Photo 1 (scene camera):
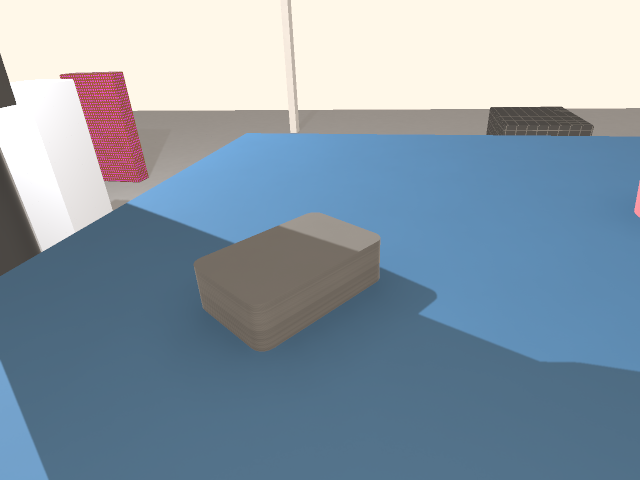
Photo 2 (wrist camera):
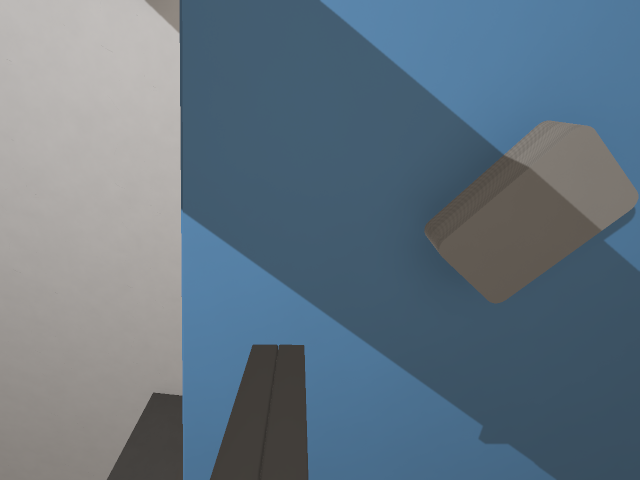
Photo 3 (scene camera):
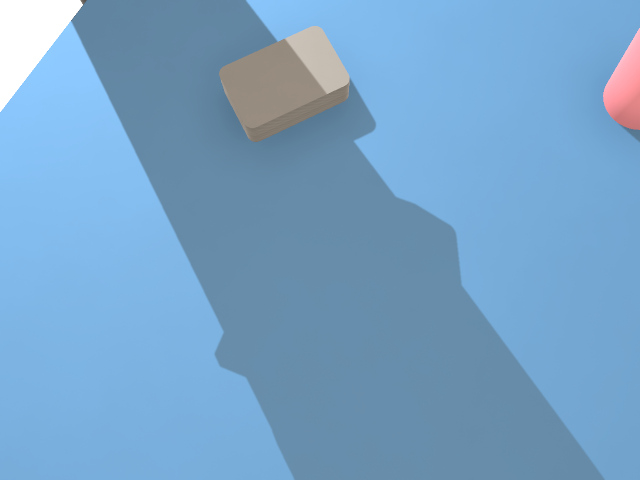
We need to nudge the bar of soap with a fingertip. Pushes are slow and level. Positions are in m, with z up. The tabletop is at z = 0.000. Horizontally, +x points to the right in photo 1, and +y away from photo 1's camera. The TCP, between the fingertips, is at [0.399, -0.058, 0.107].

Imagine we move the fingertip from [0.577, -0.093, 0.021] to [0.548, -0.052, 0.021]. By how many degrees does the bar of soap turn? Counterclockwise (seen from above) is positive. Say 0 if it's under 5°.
22
